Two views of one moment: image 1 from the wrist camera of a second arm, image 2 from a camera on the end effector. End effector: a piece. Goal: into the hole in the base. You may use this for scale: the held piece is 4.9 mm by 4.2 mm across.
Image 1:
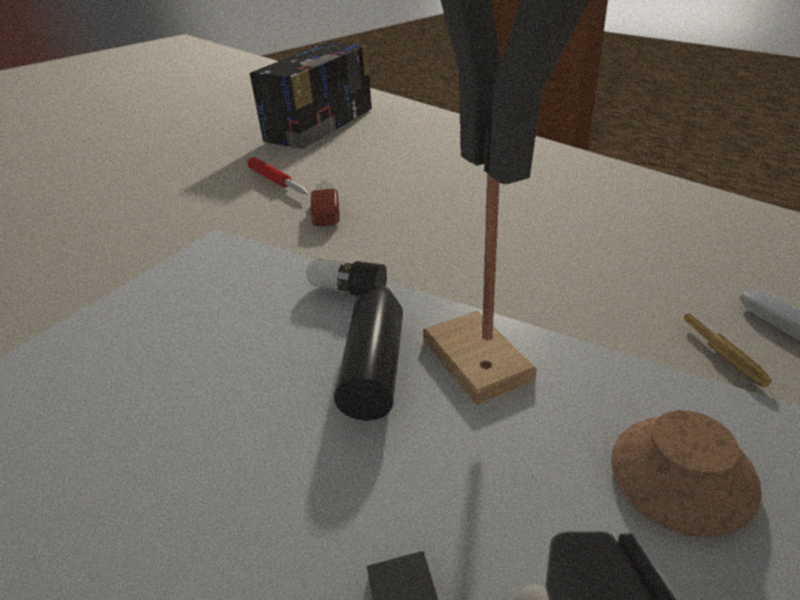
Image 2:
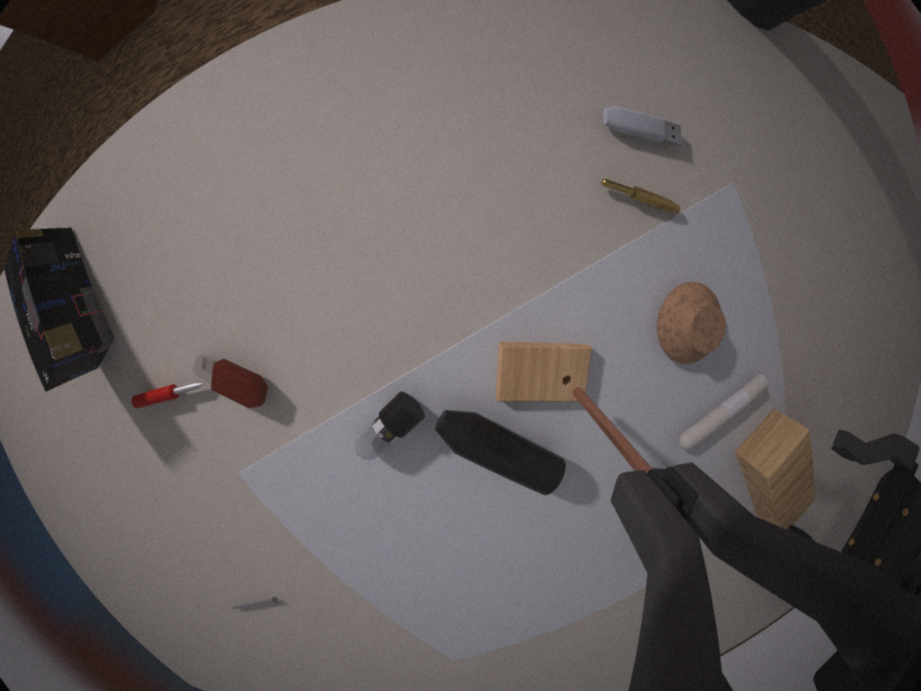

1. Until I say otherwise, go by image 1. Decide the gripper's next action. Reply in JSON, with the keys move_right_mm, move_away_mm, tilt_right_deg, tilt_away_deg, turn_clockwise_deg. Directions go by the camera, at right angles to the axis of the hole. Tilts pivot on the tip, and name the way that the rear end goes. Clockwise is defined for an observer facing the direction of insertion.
{"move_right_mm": -0.1, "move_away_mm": 0.0, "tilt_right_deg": 0, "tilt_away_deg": 0, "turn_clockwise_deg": 0}
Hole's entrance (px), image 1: [485, 364]
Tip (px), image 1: [487, 337]
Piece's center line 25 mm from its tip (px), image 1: [489, 286]
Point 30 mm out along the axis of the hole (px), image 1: [488, 306]
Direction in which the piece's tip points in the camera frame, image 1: [0.06, 0.81, 0.58]
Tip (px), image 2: [576, 391]
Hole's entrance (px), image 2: [567, 380]
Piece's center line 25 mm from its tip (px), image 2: [596, 414]
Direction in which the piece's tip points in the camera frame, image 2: [-0.02, -0.25, 0.97]
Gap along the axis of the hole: 14.6 mm
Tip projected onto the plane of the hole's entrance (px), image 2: [567, 380]
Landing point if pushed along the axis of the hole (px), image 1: [486, 364]
